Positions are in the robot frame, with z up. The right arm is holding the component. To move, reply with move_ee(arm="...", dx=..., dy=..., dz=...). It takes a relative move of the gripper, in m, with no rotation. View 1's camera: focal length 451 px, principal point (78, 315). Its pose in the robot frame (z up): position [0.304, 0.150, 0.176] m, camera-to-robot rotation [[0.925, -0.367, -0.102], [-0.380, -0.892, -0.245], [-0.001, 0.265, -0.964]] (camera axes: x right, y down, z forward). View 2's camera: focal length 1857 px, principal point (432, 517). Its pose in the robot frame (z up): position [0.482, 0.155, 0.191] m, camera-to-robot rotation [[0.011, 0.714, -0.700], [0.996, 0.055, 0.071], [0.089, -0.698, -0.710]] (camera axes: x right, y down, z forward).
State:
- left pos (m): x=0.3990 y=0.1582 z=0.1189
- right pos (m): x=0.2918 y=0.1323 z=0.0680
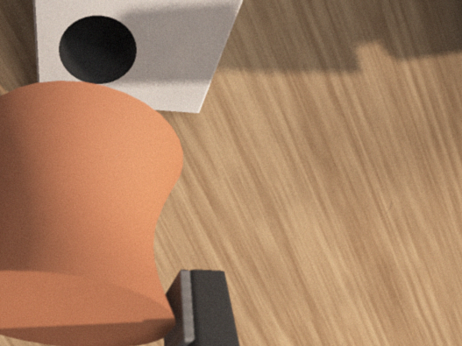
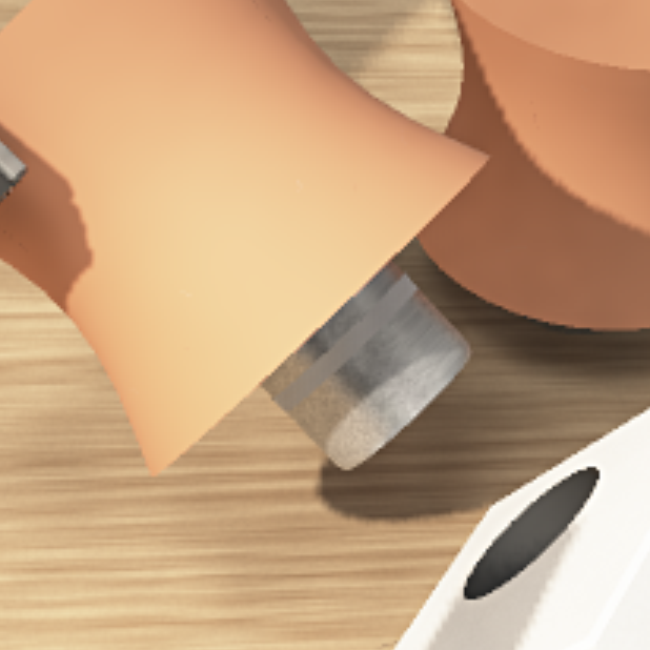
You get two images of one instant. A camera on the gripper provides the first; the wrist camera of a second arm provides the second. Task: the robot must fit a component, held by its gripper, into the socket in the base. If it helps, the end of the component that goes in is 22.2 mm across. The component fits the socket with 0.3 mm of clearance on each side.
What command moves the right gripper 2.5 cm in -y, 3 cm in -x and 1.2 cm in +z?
move_ee(arm="right", dx=-0.0300, dy=-0.0250, dz=0.0120)
